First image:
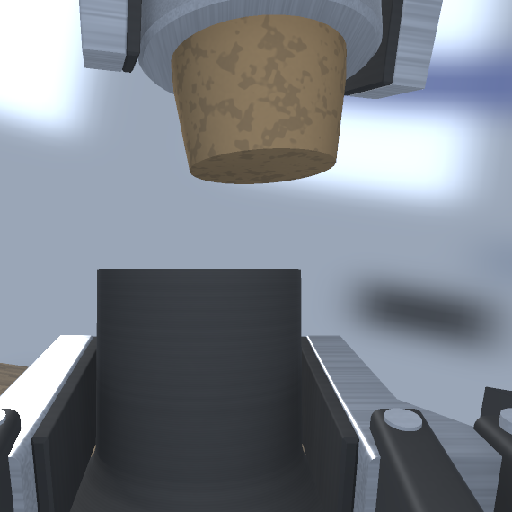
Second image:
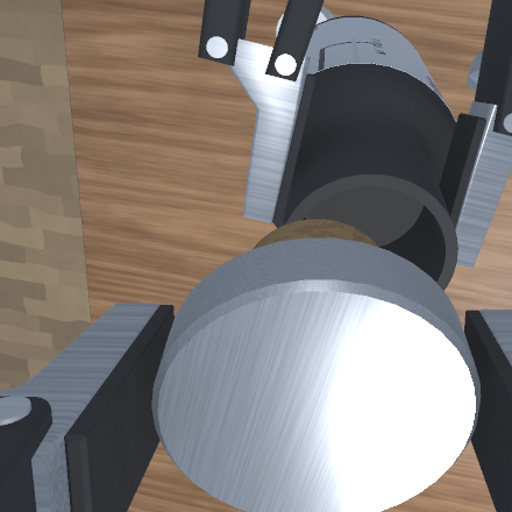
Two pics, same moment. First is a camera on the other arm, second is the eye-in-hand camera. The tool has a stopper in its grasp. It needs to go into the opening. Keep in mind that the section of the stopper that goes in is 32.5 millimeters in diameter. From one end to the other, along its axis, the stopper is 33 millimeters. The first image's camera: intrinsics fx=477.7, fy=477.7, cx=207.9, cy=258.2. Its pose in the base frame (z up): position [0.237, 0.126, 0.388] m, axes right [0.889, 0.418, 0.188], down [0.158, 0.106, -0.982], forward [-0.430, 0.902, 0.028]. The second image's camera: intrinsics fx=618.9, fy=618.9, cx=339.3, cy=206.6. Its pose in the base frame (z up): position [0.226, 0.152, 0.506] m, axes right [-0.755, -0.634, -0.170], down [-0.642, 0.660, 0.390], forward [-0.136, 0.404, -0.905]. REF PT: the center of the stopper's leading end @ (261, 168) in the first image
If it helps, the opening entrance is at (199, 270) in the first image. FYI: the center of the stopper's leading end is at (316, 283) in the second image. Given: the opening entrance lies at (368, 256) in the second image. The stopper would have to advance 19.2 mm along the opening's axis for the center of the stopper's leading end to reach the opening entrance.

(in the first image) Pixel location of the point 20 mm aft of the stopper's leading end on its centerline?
(257, 65)
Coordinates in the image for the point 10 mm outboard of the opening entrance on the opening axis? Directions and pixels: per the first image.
(199, 218)
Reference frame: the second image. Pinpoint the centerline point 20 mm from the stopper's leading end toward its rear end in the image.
(317, 358)
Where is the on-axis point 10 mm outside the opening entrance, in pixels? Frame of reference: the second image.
(371, 282)
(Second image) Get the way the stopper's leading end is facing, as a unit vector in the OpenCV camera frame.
[-0.04, -0.47, 0.88]
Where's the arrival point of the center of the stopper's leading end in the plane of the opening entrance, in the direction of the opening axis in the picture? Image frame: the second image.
(318, 233)
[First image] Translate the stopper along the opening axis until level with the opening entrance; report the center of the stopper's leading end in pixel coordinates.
(262, 269)
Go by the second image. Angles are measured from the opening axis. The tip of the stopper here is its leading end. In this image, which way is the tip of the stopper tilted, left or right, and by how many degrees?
Left, 2 degrees
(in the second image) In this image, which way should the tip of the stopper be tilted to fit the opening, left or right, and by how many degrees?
Right, 2 degrees
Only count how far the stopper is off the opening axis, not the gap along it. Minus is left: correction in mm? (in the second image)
11 mm
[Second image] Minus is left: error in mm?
-11 mm
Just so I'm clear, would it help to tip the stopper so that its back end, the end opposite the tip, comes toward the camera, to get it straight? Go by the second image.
Yes
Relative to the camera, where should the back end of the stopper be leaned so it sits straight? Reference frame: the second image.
Toward the camera
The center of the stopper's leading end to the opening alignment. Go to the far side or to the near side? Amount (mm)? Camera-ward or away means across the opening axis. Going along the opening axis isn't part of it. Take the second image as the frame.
6 mm to the far side
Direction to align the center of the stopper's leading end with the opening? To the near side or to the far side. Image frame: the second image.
far side
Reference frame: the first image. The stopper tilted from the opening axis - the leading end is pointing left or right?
right
